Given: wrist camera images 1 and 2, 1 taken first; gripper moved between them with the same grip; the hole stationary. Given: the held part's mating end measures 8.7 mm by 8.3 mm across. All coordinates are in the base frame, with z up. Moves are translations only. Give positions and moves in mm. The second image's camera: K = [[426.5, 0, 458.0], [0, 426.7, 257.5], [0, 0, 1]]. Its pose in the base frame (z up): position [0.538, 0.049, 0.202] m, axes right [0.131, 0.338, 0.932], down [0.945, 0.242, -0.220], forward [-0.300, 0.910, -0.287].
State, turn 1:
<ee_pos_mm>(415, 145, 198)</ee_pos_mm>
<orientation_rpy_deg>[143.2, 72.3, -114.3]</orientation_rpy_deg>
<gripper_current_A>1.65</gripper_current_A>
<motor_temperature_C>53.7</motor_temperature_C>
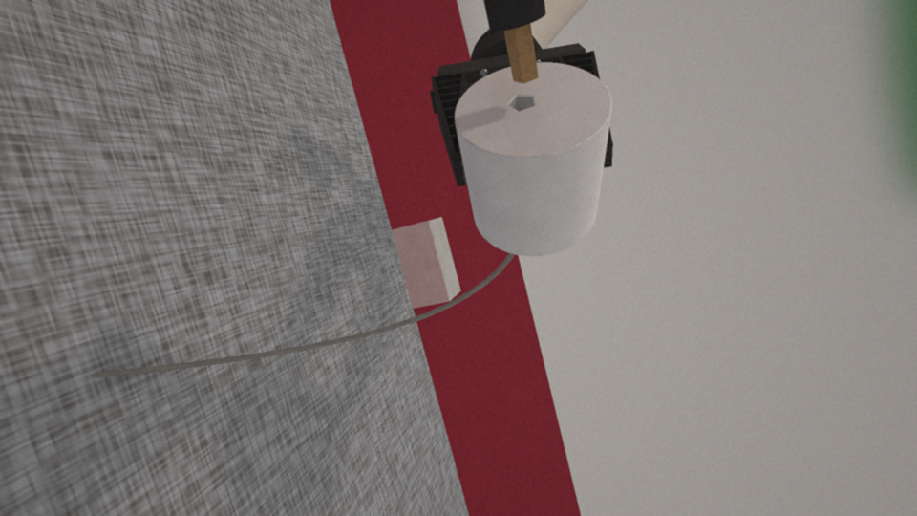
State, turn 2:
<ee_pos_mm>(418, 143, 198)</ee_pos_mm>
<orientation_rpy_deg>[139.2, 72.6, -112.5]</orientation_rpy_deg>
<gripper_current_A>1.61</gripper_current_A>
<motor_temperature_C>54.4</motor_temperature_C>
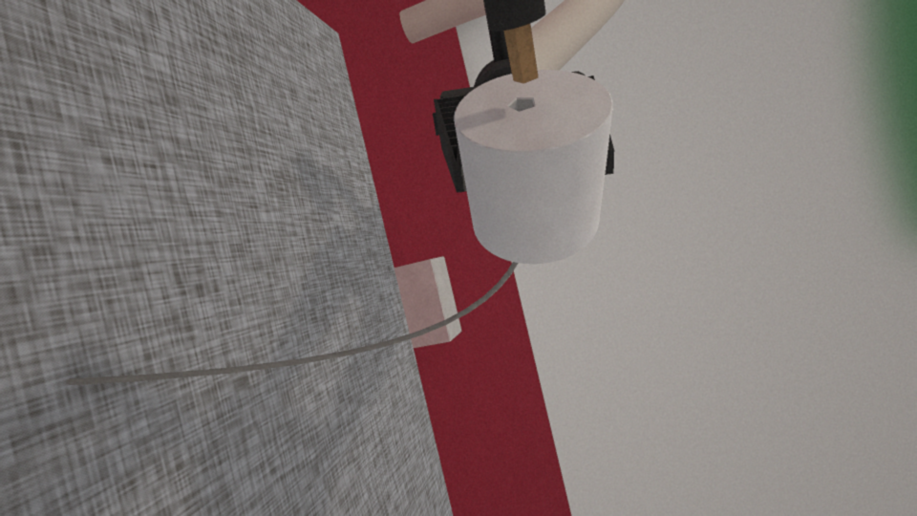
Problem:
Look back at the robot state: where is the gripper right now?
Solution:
(418, 143, 198)

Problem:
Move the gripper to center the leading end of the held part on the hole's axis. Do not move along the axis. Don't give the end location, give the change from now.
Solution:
(-1, 0, -2)

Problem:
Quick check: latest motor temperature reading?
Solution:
54.4 C
